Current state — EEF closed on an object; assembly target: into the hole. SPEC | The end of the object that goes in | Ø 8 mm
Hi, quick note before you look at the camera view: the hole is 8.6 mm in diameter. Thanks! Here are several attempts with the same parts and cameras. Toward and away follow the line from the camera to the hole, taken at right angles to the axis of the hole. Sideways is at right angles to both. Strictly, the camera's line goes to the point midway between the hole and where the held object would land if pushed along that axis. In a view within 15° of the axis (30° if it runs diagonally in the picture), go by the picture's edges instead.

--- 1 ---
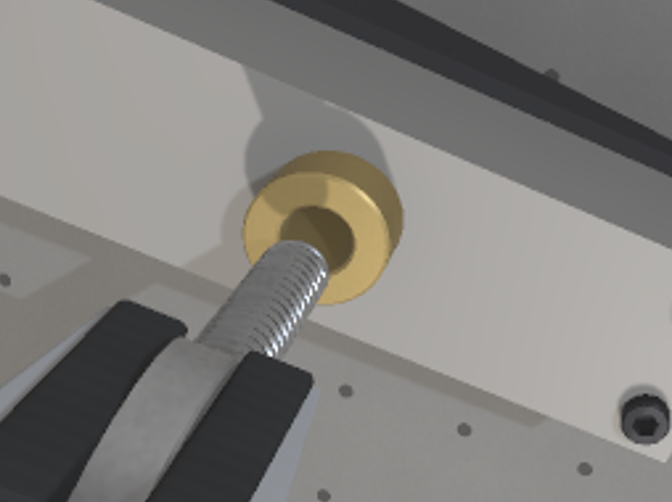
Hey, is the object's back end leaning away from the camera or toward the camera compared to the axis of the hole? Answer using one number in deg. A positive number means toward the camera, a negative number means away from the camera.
0

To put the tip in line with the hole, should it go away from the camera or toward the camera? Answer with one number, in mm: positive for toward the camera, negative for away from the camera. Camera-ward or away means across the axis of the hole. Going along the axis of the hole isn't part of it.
0.0
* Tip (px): [294, 270]

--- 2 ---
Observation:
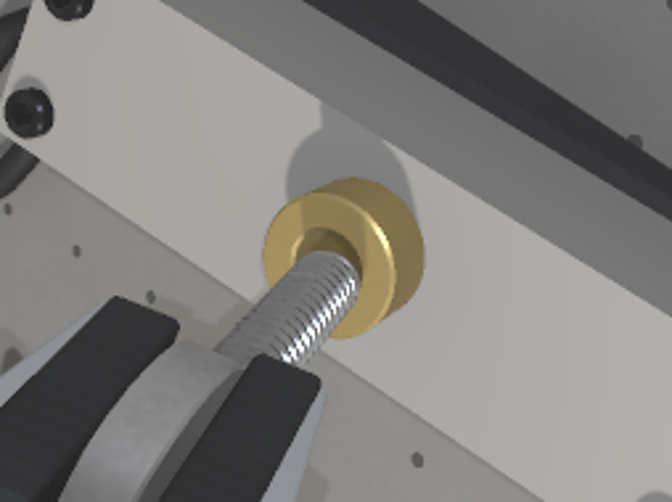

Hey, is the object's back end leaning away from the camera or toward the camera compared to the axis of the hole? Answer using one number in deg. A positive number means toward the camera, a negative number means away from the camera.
6

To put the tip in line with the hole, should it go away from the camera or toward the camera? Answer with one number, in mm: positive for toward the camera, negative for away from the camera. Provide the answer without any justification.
-1.2
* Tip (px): [327, 281]

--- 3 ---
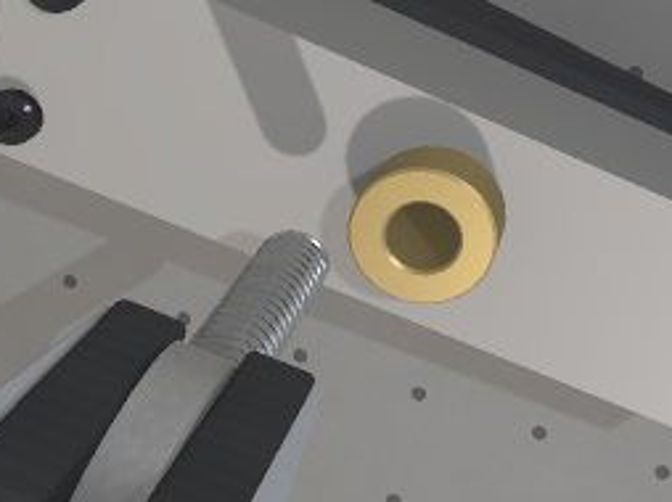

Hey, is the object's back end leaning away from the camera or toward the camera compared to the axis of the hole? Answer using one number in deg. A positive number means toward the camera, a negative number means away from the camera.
-3

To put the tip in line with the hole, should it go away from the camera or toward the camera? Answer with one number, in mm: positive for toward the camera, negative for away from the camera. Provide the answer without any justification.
7.0
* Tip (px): [294, 260]

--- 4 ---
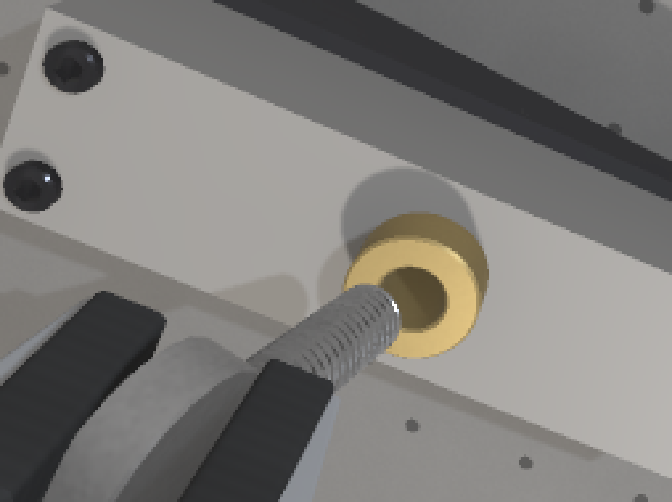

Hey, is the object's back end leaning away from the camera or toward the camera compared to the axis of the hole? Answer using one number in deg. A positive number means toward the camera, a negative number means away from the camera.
2

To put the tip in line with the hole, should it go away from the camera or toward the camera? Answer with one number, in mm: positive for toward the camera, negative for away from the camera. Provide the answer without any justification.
-4.7
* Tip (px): [370, 316]

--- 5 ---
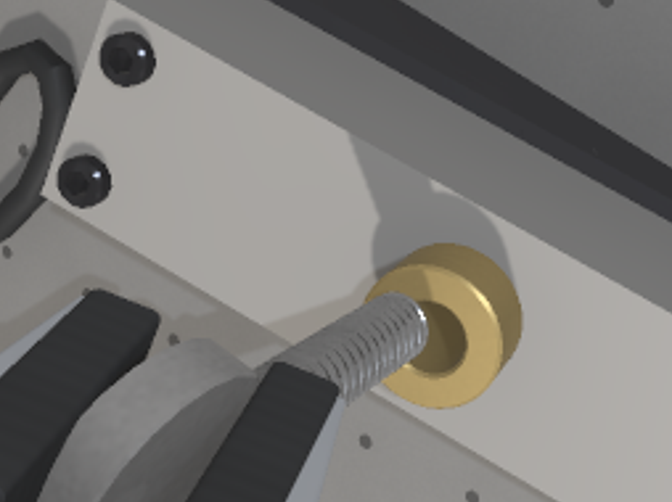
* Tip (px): [398, 325]

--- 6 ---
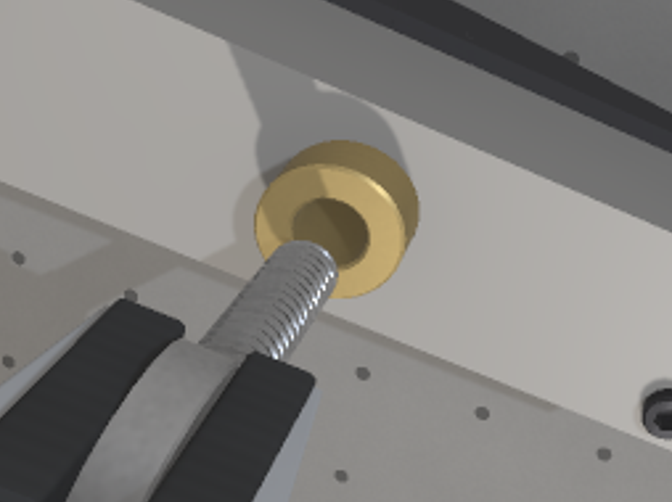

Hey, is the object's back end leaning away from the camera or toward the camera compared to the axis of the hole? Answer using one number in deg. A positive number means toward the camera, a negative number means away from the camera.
1

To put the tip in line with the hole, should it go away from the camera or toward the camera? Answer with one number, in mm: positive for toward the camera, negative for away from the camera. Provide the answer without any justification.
2.8
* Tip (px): [304, 270]

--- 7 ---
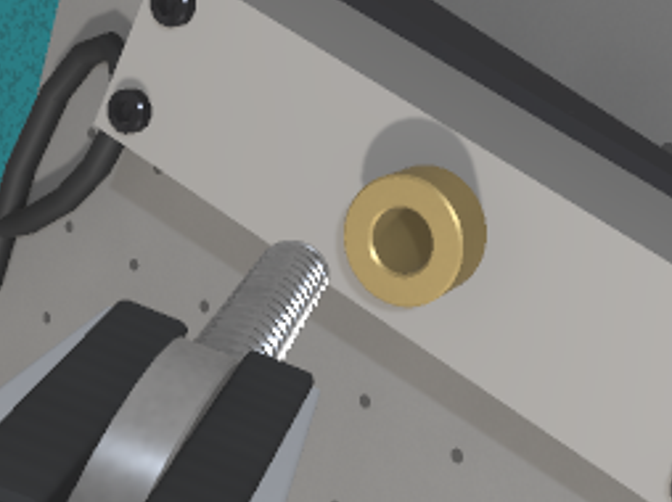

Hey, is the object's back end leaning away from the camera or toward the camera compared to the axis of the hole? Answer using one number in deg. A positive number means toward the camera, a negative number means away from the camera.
10

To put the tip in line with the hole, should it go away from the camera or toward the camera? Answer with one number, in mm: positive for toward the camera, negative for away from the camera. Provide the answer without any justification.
1.5
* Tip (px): [294, 270]

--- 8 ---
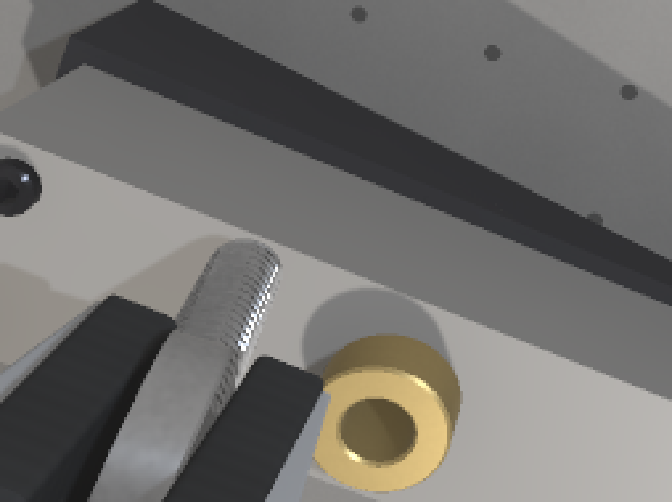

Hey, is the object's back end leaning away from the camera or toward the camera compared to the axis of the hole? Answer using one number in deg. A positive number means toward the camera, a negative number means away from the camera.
4

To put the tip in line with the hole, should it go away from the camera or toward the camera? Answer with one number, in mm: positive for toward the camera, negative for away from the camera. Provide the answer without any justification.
-12.6
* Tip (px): [245, 269]
